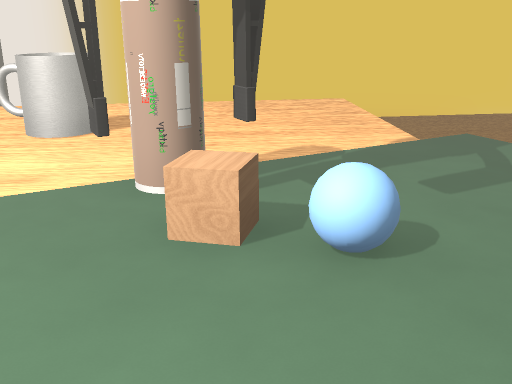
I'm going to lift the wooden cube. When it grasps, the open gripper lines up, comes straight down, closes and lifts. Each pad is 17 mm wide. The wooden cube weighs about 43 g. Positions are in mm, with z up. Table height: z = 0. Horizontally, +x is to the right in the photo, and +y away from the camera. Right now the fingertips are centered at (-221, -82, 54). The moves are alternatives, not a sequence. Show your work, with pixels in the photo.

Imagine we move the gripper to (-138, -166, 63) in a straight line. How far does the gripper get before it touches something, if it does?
Path of the gripper's tip: (176, 126) to (327, 136)
Height above the table: 54 mm to 63 mm
Nothing is in the way.
Answer: All the way

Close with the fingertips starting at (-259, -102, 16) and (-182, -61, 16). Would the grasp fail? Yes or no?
Open fingertips: (112, 194) and (240, 175)
Their height above the table: 16 mm
Way in: clear.
Between the pads: nothing. They close 9 mm to the side of it.
Answer: Yes

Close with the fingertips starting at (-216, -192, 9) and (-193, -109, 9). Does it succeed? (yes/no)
Open fingertips: (158, 268) and (220, 207)
Their height above the table: 9 mm
Way in: a finger hits the wooden cube at (234, 155).
Answer: no

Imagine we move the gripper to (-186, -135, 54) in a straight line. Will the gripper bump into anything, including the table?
Path of the gripper's tip: (176, 126) to (228, 143)
Height above the table: 54 mm to 54 mm
Nothing is in the way.
Answer: No
